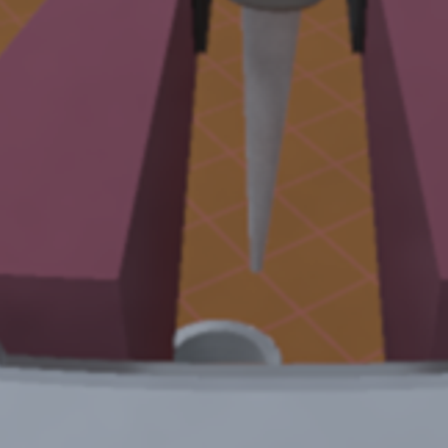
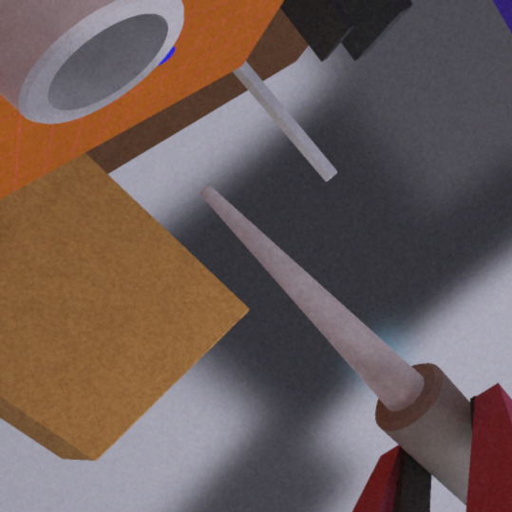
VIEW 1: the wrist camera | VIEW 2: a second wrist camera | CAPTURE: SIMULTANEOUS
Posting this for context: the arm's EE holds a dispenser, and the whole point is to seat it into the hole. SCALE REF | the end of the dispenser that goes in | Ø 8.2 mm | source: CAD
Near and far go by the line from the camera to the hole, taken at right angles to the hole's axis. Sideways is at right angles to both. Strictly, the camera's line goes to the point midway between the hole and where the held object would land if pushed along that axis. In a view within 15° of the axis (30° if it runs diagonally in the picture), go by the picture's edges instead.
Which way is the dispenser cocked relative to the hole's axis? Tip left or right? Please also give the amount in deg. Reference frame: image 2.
left, 0.4°
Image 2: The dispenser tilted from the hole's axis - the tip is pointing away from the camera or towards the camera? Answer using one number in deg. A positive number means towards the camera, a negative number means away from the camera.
8.6
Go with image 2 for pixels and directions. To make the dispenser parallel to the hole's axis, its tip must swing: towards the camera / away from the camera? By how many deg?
away, 8.6°
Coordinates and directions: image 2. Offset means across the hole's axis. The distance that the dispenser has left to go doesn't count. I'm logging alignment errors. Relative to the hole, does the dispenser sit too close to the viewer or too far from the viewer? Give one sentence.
It sits too far from the viewer.
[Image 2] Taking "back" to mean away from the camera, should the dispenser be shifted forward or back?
forward
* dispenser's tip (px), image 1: (256, 269)
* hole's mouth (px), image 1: (217, 363)
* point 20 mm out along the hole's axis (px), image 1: (212, 267)
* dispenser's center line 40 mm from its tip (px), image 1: (271, 19)
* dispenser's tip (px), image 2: (204, 189)
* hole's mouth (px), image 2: (111, 64)
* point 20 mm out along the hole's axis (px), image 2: (258, 219)
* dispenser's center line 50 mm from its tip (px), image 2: (425, 413)
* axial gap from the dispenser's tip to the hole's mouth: 13.0 mm
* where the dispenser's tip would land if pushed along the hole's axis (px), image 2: (117, 99)
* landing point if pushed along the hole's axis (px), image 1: (257, 329)
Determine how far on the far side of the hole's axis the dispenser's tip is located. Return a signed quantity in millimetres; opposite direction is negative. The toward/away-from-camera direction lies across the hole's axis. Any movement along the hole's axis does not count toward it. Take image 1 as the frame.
7.0
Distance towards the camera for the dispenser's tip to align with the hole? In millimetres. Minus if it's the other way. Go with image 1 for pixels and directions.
7.0
